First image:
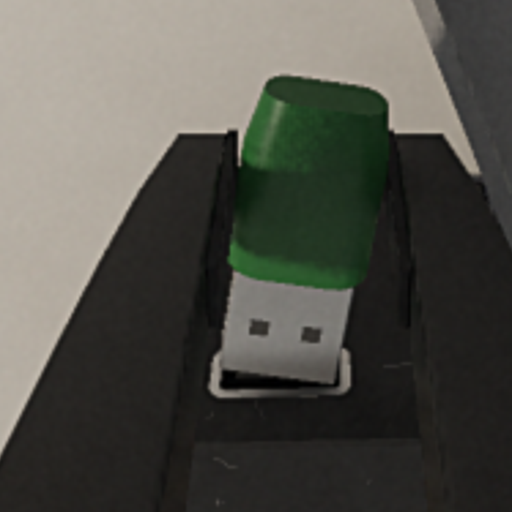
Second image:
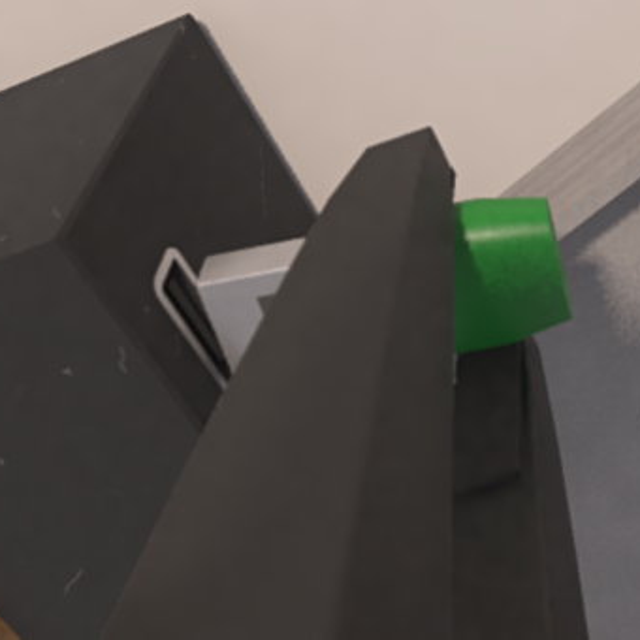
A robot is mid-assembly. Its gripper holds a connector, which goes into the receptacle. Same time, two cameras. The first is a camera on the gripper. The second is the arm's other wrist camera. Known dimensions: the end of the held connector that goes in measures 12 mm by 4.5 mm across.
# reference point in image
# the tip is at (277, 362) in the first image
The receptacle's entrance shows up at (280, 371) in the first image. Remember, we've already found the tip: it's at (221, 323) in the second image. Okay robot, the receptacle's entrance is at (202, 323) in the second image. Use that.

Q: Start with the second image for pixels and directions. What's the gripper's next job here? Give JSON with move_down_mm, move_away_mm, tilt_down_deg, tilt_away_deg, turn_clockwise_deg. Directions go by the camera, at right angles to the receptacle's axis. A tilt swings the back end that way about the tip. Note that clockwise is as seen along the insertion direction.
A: {"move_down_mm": -0.6, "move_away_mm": 1.4, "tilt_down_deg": -9, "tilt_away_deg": -6, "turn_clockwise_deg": 0}

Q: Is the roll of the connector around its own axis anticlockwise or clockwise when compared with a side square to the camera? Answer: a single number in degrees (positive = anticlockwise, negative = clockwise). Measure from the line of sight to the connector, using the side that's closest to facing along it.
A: +34.4
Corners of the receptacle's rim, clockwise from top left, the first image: (222, 355), (340, 352), (341, 388), (218, 391)
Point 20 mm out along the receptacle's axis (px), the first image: (273, 206)
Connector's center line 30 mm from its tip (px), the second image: (545, 261)
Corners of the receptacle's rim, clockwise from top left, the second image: (173, 255), (242, 355), (231, 391), (159, 289)
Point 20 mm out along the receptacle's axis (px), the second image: (399, 250)
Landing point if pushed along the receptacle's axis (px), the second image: (198, 332)
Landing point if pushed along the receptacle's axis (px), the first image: (278, 381)

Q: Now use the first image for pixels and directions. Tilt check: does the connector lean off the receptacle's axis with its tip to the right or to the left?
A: Left
